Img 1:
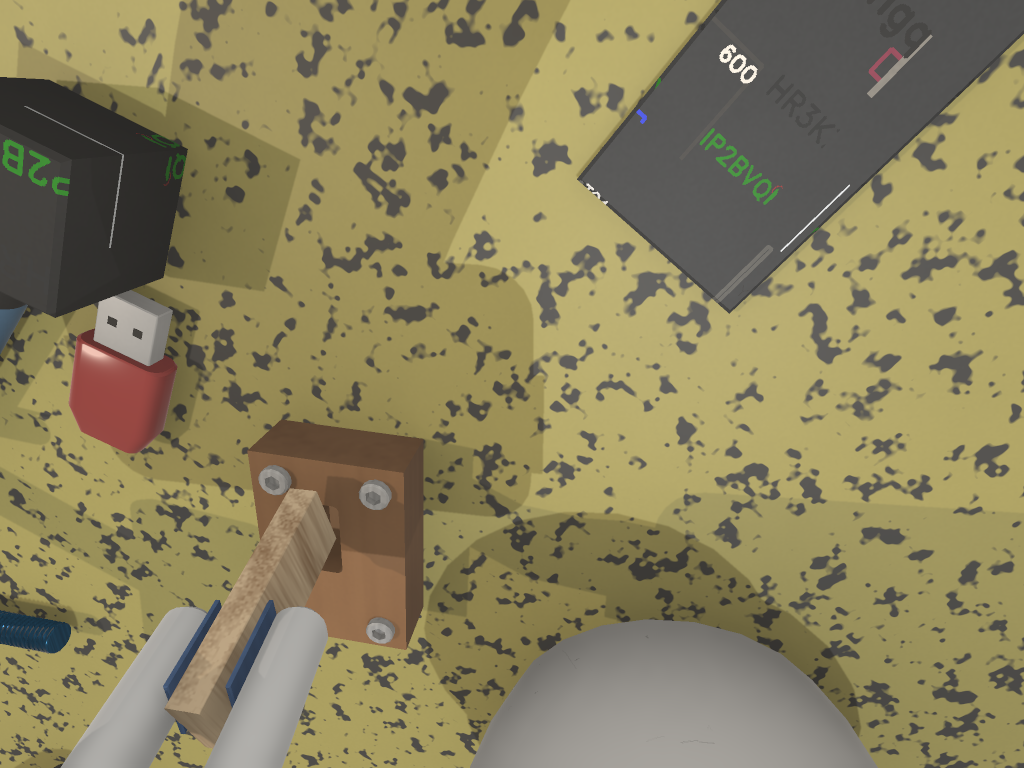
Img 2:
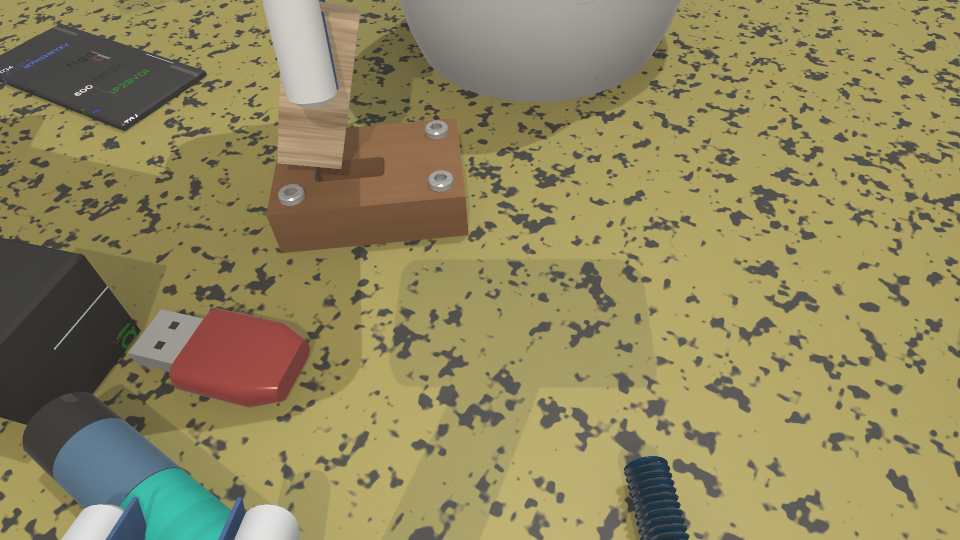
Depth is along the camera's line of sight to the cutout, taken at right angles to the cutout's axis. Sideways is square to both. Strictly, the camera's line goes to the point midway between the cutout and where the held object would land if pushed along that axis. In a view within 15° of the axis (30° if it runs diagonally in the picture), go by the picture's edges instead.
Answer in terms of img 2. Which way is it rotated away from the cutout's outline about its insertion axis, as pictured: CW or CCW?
CCW
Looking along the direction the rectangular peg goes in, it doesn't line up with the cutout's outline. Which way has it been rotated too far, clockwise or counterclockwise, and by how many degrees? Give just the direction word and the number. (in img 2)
counterclockwise 4
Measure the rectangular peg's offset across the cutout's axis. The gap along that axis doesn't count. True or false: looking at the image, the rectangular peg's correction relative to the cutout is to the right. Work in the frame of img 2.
True
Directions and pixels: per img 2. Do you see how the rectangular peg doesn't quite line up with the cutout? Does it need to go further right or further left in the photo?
It needs to go further right.
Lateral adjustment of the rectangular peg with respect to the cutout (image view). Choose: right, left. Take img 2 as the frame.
Right
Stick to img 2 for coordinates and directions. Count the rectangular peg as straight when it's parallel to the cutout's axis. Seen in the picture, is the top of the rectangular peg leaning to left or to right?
right
